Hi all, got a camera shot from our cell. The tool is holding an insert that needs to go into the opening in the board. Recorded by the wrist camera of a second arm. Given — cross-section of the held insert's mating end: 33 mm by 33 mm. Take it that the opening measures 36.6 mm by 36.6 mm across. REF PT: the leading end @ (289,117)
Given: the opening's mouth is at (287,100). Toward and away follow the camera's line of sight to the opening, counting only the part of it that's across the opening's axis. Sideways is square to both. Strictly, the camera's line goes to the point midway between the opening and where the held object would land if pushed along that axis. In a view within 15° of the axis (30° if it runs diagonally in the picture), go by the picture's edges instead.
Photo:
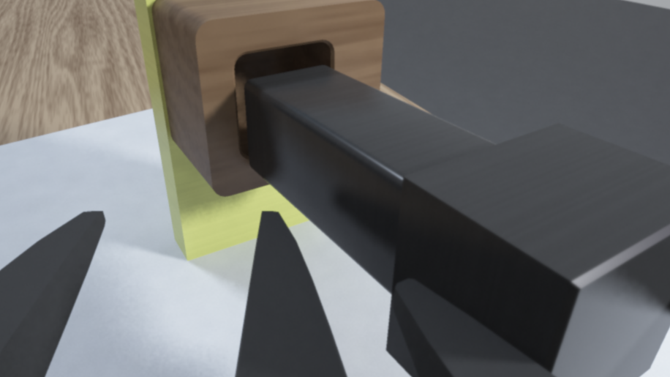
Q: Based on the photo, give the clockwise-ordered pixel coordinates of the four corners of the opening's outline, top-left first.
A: (234,56), (332,40), (330,137), (242,159)
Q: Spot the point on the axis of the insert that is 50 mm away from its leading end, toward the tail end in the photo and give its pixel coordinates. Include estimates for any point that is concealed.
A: (378,176)
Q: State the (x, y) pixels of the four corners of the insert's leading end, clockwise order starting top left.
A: (243,80), (329,63), (327,148), (249,170)
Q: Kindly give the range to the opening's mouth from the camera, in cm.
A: 17.9 cm
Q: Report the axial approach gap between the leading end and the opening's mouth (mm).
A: 1.6 mm
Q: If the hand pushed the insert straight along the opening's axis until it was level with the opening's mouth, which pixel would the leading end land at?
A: (287,116)
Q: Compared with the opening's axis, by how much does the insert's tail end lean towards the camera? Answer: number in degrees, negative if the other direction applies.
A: -1.4
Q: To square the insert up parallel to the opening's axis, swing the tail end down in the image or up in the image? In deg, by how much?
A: down, 1.2°
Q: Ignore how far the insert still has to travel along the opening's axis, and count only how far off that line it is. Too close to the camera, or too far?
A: Too far.
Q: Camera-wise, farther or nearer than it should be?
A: Farther
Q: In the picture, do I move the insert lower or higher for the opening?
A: Move it higher in the picture.
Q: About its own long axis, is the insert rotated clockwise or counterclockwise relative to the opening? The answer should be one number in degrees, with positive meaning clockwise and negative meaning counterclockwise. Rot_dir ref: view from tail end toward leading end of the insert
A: 0.1
